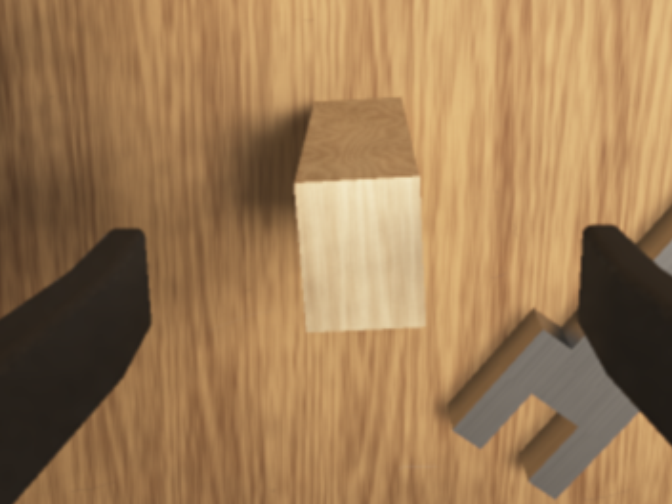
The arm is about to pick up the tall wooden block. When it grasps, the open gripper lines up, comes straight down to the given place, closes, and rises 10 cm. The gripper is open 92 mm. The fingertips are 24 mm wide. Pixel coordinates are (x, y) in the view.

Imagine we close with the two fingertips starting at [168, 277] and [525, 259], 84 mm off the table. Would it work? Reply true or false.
false
